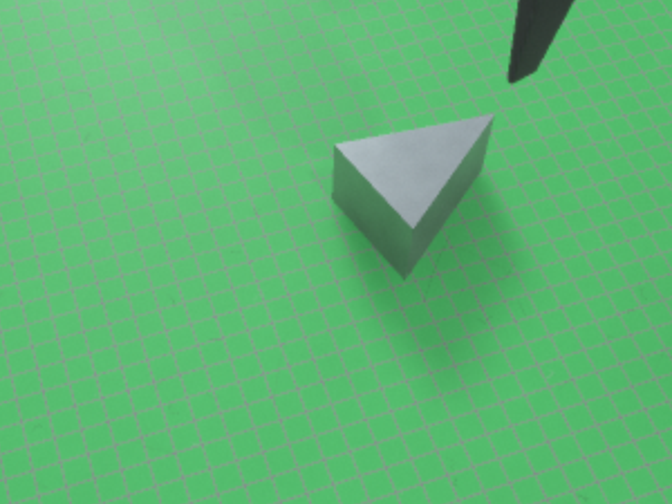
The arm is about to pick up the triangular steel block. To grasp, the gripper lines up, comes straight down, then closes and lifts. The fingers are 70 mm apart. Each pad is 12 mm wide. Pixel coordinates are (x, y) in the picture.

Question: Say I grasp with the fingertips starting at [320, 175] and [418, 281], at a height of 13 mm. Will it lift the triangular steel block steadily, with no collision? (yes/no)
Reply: yes
